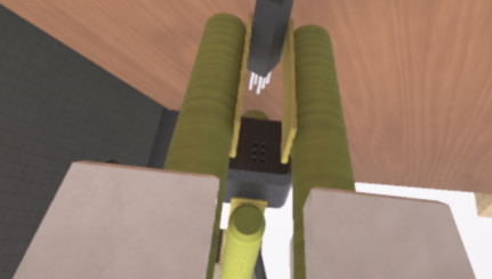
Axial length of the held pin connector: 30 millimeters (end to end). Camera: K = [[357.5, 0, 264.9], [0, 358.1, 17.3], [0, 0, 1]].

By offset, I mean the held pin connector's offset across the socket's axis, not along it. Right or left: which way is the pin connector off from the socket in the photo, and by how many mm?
Left, 4 mm

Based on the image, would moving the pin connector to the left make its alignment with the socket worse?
Yes

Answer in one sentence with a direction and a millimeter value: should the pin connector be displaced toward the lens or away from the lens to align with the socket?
It should be displaced 6 mm toward the lens.

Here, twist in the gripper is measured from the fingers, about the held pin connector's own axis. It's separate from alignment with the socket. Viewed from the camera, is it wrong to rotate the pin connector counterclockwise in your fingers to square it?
No

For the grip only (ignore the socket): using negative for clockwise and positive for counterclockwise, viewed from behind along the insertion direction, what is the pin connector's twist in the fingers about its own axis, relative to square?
-29°

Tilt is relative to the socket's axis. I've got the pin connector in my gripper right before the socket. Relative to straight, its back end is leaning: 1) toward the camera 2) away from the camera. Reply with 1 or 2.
2

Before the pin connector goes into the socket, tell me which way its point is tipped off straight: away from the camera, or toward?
Toward

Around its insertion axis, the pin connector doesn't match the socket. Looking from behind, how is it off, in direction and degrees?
Clockwise by 29°

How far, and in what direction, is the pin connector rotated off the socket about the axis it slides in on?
29 degrees clockwise
